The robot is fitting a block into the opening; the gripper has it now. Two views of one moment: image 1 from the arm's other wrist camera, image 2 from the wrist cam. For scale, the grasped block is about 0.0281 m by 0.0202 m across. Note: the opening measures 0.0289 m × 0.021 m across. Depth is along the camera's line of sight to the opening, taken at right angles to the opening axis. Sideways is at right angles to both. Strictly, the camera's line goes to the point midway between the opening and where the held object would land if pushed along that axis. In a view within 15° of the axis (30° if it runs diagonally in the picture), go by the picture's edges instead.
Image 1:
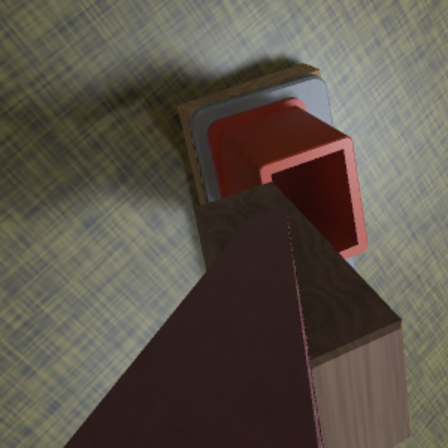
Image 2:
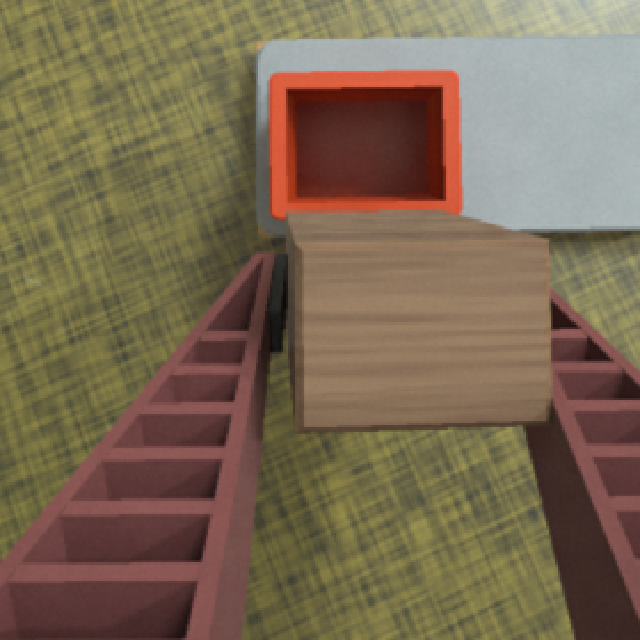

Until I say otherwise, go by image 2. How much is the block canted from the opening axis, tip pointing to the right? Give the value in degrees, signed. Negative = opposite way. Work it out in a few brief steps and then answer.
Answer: Tip at [364, 267]
50 mm back along its center line: [410, 319]
If it were straight, that would be at [375, 316]
The difference has a component of 35.3 px to the right
At about 8.4 px/mm, that's 35.3 / 8.4 = 4.2 mm
Its rear end leans asin(4.2 / 50) = 5° that way, so its tip points to the left
Answer: -5
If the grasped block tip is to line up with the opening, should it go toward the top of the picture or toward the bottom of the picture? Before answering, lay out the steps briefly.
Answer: Tip at [364, 267], opening at [365, 144]
Gap along the axis ≈ 1.3 mm
Pushed straight in, it lands at [364, 266]
Its miss has a component of 122.2 px toward the bottom of the picture
Scale that way ≈ 5.55 px/mm
Offset = 122.2 / 5.55 = 22.0 mm
Answer: Up
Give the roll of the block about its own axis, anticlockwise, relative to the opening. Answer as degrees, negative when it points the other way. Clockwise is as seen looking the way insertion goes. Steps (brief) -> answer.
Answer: Across its tip, its midline runs from [291, 268] to [437, 266]
Matched to the opening, that would run from [291, 269] to [437, 265]
So it's rolled about 1° clockwise
Answer: -1
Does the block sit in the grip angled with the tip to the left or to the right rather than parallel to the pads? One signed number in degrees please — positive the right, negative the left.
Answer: -5
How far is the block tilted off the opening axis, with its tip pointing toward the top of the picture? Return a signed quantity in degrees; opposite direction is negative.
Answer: 0
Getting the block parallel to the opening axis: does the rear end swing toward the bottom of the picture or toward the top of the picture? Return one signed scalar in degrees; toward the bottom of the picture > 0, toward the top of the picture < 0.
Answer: 0
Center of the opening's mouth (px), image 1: [316, 211]
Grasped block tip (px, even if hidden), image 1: [240, 241]
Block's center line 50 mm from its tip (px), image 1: [334, 370]
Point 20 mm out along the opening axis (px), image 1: [354, 242]
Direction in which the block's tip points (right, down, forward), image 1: [-0.43, -0.31, 0.85]
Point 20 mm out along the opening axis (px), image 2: [368, 140]
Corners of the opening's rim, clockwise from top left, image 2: [285, 88], [443, 85], [446, 200], [286, 203]
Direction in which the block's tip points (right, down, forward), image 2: [-0.09, 0.06, 0.99]
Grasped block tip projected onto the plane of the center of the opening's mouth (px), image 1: [238, 238]
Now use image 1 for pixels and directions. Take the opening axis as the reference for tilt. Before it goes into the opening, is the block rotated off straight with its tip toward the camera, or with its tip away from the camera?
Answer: It's rotated with its tip toward the camera.
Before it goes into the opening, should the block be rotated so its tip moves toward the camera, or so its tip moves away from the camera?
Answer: It should be rotated so its tip moves away from the camera.
